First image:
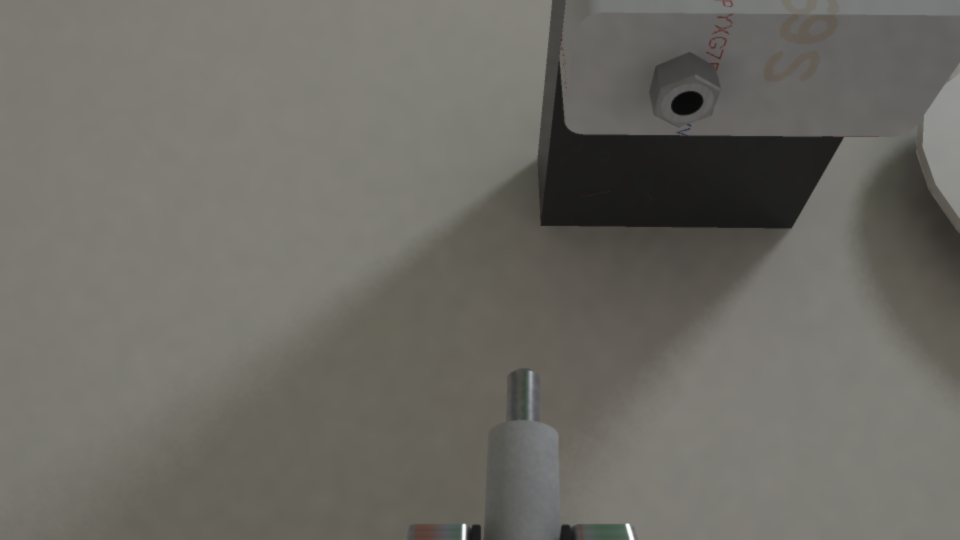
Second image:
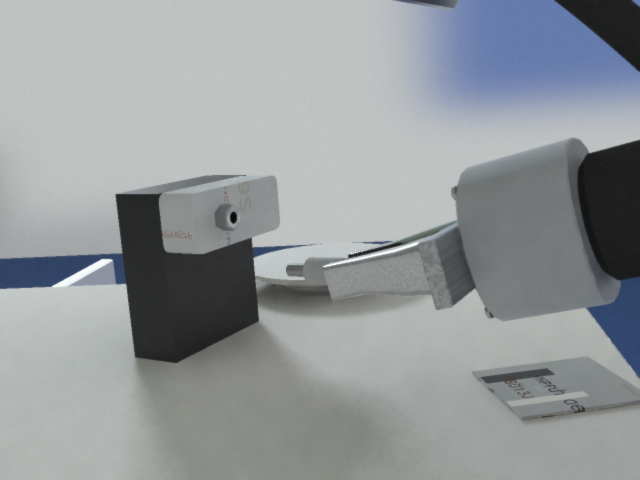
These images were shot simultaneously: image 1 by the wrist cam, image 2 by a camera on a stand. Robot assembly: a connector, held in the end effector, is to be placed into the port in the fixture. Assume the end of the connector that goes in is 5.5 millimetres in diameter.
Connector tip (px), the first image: (523, 373)
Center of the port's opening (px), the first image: (687, 103)
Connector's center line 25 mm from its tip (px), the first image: (522, 526)
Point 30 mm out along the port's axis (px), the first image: (716, 226)
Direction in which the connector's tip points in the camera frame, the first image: [0.05, -0.79, 0.61]
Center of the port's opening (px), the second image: (233, 217)
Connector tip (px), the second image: (288, 269)
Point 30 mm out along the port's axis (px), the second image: (286, 218)
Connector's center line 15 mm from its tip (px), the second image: (318, 270)
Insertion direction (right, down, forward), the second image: [-0.87, -0.03, 0.50]
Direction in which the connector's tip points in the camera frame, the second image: [-0.85, 0.00, 0.53]
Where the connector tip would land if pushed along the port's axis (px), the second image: (196, 264)
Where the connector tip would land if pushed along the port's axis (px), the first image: (518, 162)
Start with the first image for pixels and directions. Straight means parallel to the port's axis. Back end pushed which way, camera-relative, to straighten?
Away from the camera.
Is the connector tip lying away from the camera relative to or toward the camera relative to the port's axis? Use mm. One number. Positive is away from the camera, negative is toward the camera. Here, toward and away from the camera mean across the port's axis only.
8.7
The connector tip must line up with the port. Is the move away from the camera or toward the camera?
Toward
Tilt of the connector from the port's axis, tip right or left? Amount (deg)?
Right, 1°
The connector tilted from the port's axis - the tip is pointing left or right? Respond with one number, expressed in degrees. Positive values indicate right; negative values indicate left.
1
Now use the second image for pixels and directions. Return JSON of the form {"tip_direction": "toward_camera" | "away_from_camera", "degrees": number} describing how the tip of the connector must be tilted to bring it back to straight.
{"tip_direction": "toward_camera", "degrees": 2}
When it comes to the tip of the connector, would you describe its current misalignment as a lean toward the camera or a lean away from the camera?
Away
